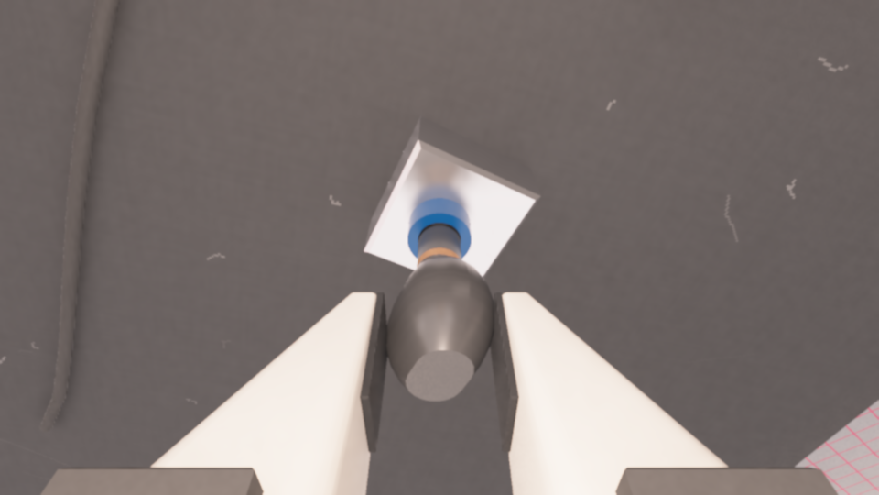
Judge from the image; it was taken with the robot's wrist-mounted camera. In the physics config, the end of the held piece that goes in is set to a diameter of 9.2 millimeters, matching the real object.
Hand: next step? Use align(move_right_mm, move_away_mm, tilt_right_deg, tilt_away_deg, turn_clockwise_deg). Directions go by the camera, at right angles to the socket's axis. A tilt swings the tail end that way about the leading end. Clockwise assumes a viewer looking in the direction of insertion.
align(0.0, 0.0, 0, 0, 0)
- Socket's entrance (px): [439, 240]
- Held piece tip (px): [439, 242]
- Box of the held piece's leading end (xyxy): [419, 225, 459, 258]
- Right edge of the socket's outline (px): [461, 240]
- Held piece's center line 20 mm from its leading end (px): [439, 304]
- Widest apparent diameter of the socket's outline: 43 px
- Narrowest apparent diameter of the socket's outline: 35 px
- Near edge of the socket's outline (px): [439, 222]
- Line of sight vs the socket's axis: 34°
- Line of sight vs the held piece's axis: 35°
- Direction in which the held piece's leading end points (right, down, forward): [0.00, -0.58, 0.82]
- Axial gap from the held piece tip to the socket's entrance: 0.7 mm
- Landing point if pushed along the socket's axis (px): [439, 240]
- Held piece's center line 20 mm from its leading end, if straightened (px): [439, 304]
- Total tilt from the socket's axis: 0°
